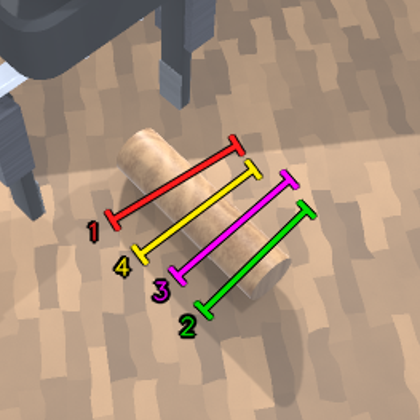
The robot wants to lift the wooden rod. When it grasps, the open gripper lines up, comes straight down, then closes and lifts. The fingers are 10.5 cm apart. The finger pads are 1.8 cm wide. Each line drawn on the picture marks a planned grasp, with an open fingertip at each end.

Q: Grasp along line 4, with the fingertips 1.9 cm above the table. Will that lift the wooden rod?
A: Yes.
